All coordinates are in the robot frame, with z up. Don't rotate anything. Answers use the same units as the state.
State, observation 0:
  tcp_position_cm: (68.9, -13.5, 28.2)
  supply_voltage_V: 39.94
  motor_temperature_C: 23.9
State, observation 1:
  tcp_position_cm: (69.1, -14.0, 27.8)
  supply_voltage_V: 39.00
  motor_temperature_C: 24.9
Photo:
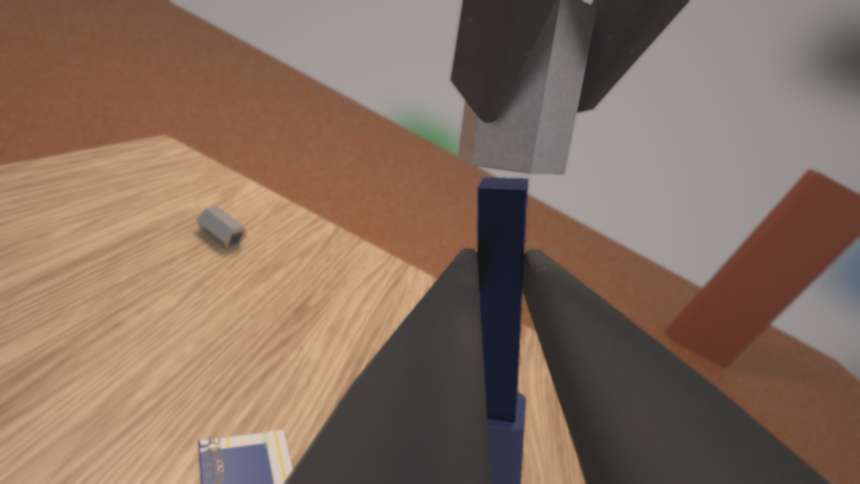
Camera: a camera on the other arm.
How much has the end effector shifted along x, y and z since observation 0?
(0.2, -0.5, -0.4)
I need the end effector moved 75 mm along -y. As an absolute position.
(69.1, -21.5, 27.8)
